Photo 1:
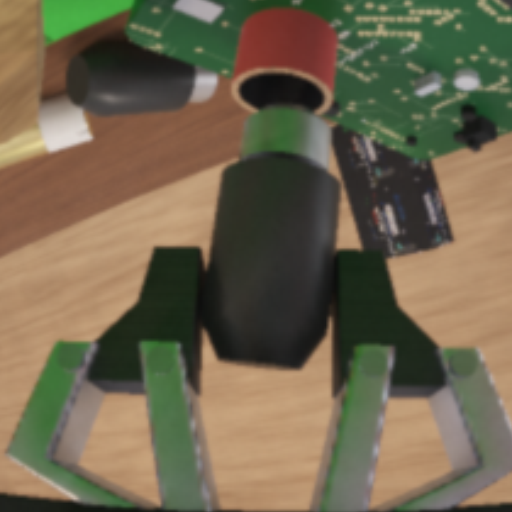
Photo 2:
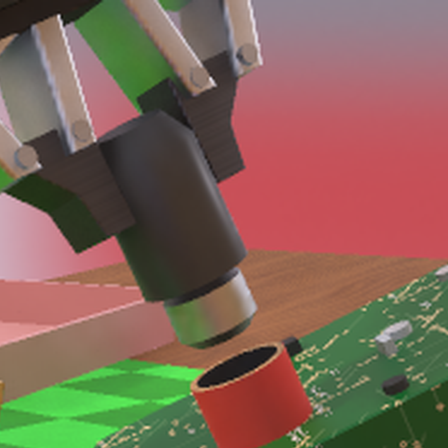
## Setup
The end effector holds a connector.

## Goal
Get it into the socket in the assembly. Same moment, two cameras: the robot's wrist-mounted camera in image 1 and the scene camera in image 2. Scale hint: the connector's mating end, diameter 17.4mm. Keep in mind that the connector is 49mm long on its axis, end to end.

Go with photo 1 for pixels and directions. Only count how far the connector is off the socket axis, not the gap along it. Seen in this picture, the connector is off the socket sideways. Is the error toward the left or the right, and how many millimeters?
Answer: Toward the right, 2.2 mm
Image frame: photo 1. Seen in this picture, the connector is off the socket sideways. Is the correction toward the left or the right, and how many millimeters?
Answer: Toward the left, 2.2 mm
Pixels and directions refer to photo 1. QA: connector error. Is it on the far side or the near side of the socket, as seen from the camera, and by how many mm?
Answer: Near side, 2.5 mm
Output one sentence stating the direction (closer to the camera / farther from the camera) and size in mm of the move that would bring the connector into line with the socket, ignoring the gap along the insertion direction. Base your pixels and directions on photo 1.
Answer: Move it 2.5 mm farther from the camera.
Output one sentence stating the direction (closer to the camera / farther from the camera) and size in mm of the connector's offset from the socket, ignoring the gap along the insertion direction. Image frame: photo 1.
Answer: The connector is 2.5 mm closer to the camera.
